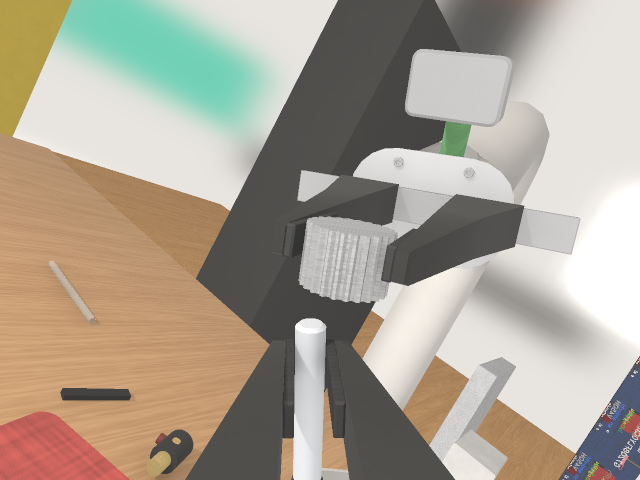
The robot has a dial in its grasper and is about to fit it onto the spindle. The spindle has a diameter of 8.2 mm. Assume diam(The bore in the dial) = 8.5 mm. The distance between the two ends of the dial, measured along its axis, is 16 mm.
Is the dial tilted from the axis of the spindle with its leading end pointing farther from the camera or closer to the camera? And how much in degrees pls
3° closer
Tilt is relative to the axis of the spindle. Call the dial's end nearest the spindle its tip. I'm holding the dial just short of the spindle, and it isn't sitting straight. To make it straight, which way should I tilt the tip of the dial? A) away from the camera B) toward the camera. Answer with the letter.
A
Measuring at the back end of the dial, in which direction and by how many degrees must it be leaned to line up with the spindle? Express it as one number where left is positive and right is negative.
+7°
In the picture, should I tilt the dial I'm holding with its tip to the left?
No
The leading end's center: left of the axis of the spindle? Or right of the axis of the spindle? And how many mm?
8.0 mm right
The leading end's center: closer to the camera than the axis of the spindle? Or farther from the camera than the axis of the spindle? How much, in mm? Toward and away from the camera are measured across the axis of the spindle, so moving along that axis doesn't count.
1.2 mm closer
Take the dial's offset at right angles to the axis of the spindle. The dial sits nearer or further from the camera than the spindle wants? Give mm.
Nearer, 1.2 mm.
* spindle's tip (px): (310, 323)
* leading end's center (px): (342, 286)
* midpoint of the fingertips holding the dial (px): (336, 252)
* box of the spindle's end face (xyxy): [299, 318, 322, 328]
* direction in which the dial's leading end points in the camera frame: [-0.14, 0.97, 0.20]
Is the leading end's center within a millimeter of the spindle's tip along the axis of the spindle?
no
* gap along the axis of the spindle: 11.1 mm
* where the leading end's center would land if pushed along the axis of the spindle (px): (341, 326)
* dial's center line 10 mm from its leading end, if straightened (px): (344, 248)
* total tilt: 7°
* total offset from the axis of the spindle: 8.1 mm
